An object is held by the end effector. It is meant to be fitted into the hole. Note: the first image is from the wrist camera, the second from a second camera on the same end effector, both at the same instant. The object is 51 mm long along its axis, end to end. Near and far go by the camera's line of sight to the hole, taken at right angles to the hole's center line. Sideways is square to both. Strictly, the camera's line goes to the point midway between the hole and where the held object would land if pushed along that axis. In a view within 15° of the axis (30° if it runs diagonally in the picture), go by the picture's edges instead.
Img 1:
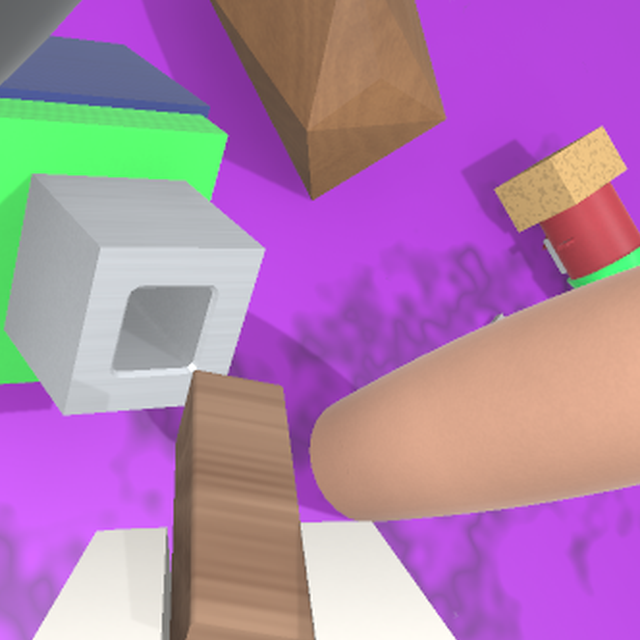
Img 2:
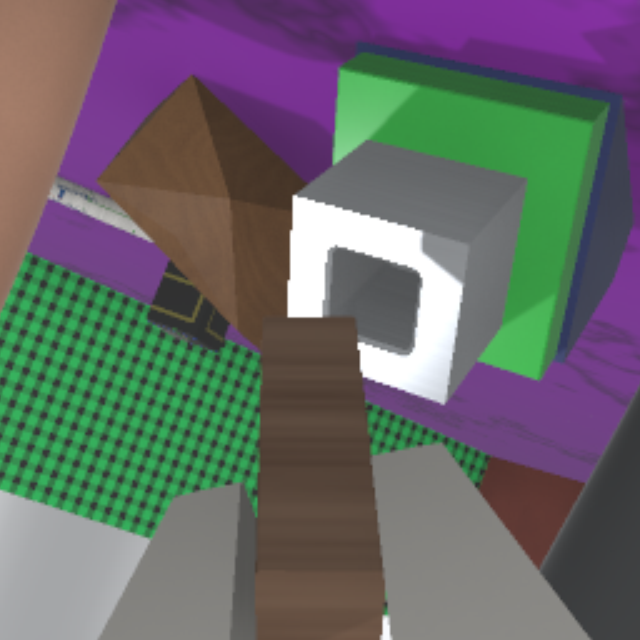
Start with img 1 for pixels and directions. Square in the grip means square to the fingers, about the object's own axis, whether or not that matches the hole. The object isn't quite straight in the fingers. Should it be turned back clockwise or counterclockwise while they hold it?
It should be turned back counterclockwise, 15.0 degrees.
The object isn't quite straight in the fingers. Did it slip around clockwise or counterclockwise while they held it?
It slipped around clockwise, 15.0 degrees.
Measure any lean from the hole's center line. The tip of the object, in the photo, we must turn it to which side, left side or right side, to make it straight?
left
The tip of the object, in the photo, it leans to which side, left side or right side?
right
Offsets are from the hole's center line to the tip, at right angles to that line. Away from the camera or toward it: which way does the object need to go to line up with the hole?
toward
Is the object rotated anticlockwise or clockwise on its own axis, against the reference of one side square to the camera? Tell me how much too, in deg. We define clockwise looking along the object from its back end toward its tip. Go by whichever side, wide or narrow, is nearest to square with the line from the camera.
Clockwise, 15.0 degrees
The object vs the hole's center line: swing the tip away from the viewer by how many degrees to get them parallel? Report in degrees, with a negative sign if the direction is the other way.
-21.6
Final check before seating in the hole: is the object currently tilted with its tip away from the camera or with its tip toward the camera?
It is tilted with its tip 21.6° away from the camera.
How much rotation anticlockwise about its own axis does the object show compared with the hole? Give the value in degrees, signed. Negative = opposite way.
2.4
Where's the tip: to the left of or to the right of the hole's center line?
Left
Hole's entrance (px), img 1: x=164, y=331
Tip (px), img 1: x=228, y=415
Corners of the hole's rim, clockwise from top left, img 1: x=133, y=290, x=216, y=289, x=193, y=369, x=113, y=374
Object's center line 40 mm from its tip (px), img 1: x=236, y=605
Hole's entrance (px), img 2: x=370, y=301
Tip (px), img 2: x=308, y=355
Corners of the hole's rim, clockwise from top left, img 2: x=331, y=247, x=418, y=273, x=408, y=354, x=325, y=326
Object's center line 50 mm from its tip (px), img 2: x=319, y=611
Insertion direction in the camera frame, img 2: [0.50, -0.45, 0.74]
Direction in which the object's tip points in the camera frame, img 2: [0.02, -0.51, 0.86]
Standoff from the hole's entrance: 22 mm
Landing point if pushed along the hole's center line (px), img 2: x=370, y=291
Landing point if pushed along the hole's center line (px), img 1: x=162, y=341
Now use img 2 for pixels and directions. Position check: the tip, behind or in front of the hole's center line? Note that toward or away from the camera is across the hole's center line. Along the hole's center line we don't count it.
In front
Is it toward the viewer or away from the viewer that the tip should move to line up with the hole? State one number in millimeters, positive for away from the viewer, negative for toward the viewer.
2
